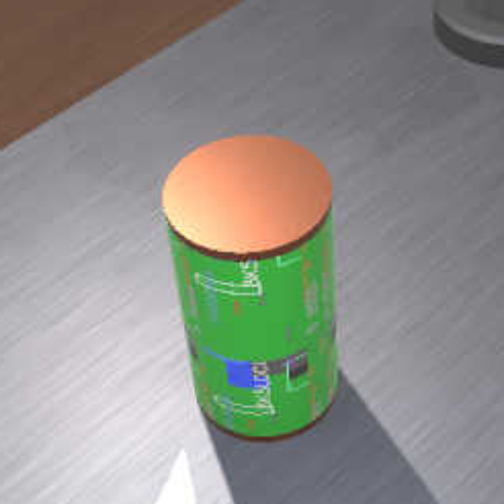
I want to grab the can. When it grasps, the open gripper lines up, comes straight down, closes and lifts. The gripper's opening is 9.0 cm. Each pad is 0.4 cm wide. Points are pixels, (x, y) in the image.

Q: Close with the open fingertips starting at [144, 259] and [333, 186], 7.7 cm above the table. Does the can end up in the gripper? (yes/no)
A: no
